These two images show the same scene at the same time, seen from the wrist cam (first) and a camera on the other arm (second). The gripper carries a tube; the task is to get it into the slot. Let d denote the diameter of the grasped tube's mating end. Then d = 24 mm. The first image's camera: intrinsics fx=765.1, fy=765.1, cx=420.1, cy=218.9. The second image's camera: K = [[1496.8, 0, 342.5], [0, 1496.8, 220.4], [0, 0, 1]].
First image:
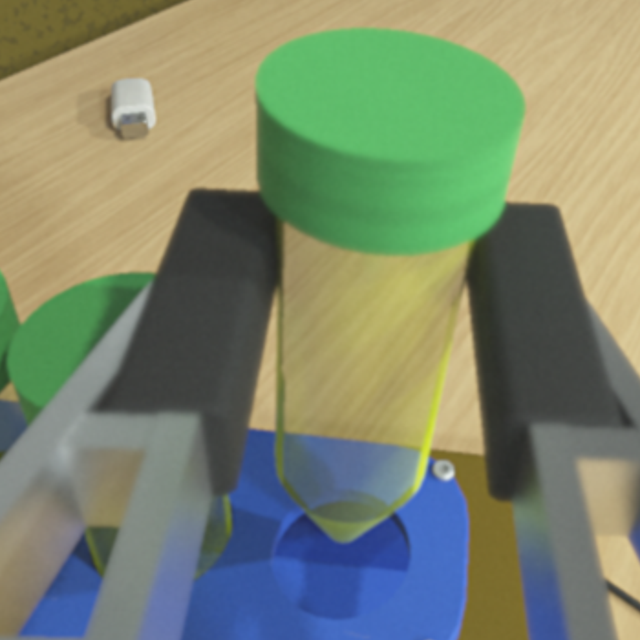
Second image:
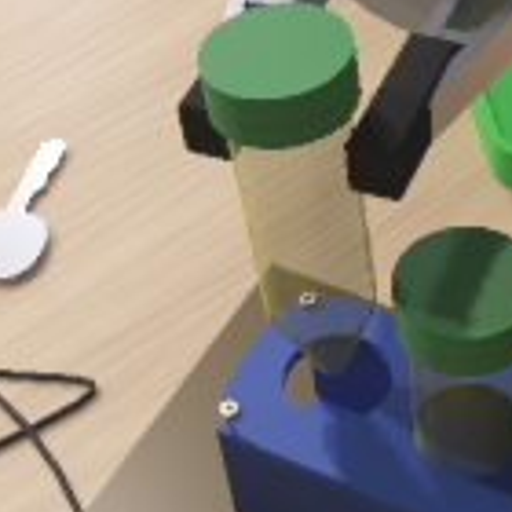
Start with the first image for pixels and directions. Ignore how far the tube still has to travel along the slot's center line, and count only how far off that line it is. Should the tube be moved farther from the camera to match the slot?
No
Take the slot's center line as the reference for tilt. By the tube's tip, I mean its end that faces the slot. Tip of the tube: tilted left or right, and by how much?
Left by 3.1°
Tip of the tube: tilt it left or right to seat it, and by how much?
Right by 3.1°
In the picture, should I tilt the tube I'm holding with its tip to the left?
No
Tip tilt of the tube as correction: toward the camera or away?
As correction, the tip should be tilted 1.9° toward the camera.
